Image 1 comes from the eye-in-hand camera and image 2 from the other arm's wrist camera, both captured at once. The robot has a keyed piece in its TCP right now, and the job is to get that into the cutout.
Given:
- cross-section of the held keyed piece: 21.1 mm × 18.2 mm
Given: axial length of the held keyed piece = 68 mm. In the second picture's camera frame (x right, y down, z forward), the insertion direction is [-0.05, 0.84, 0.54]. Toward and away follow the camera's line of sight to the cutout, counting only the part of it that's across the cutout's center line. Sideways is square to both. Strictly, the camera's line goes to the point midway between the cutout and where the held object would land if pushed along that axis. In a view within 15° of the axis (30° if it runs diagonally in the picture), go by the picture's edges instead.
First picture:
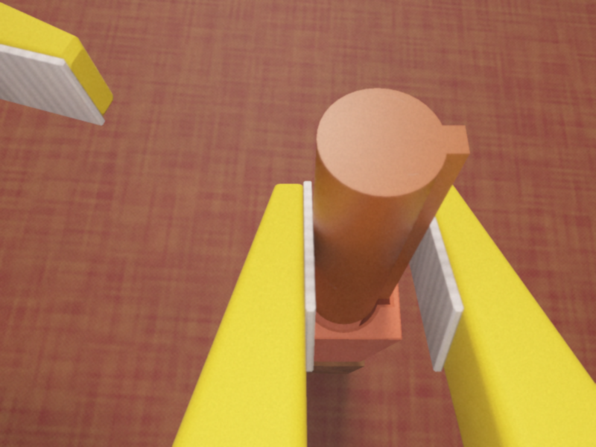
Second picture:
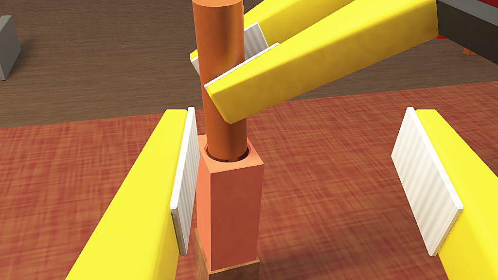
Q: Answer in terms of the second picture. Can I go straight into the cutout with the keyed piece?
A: Not yet. Swing the keyed piece's tail end 4 degrees right and 4 degrees to the far side, pivoting on its bottom. Then slide it straight in.
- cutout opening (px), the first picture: [342, 291]
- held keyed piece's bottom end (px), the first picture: [342, 290]
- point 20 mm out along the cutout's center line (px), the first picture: [354, 271]
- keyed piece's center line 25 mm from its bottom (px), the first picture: [351, 254]
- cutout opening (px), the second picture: [227, 148]
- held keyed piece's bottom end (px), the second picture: [227, 146]
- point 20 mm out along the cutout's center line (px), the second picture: [228, 111]
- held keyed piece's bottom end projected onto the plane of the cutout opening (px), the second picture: [227, 148]
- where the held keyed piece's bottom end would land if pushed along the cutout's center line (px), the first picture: [342, 291]
